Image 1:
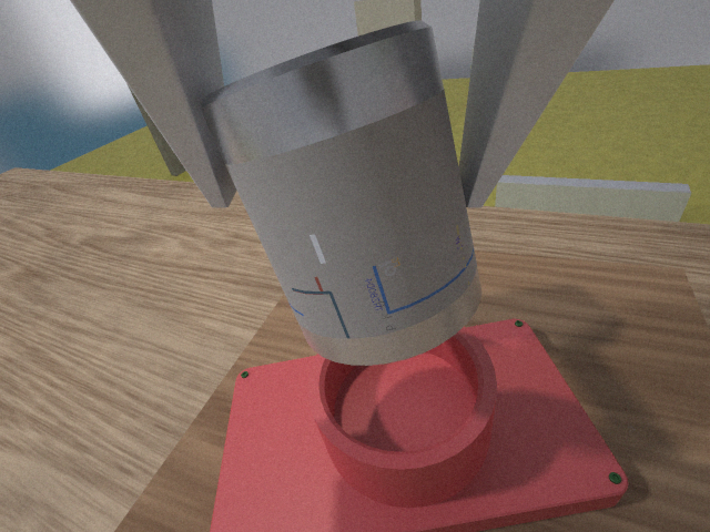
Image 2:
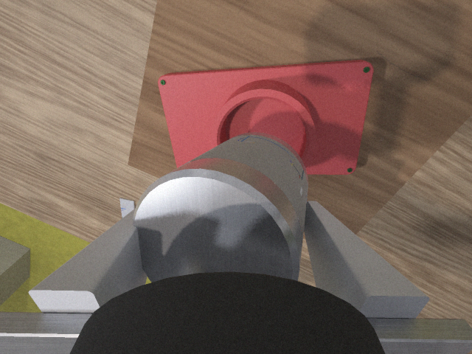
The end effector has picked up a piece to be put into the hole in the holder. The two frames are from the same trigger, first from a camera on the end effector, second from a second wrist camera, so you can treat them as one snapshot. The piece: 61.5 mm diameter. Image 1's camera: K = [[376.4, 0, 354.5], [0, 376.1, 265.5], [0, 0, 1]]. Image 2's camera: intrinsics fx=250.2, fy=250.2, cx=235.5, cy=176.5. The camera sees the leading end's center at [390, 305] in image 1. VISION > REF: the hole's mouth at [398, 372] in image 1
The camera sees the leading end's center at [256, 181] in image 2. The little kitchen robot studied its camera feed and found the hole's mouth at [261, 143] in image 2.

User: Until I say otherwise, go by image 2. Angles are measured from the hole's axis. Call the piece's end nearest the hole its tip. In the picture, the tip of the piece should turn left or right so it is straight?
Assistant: left

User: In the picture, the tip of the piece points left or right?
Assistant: right

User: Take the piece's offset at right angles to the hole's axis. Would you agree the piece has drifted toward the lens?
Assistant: No

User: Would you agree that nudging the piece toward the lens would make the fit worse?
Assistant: No

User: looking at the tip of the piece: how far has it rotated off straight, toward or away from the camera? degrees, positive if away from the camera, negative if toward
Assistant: +11°

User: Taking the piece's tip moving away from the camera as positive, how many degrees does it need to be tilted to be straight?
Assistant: -11°
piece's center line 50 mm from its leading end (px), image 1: [345, 166]
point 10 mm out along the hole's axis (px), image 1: [396, 358]
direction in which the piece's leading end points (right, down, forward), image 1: [0.30, 0.85, 0.43]
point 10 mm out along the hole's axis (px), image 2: [260, 148]
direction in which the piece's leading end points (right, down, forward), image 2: [0.30, -0.31, 0.90]
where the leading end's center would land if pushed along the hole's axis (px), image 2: [261, 150]
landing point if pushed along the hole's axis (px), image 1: [400, 383]

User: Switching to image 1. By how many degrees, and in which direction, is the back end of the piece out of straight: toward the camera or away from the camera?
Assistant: 11°, away from the camera

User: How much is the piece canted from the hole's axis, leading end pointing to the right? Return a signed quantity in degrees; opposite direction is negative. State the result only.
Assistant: 9

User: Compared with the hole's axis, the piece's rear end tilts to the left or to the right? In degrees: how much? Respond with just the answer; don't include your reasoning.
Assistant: left, 9°
